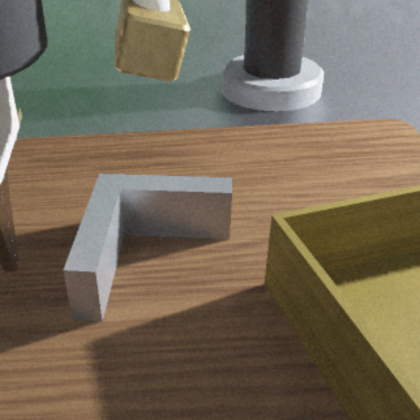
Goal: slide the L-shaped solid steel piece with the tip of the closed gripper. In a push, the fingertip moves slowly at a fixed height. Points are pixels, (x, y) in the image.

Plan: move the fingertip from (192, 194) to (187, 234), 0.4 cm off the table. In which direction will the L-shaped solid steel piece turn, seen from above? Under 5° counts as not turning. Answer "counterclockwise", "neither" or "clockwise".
clockwise
